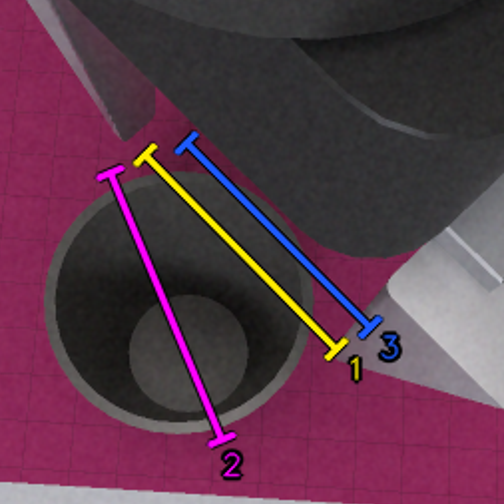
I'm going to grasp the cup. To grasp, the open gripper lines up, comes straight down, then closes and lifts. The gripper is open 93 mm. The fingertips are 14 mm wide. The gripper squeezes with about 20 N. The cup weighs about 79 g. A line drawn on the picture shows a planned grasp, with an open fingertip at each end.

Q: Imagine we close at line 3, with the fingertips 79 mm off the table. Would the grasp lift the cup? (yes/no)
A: no
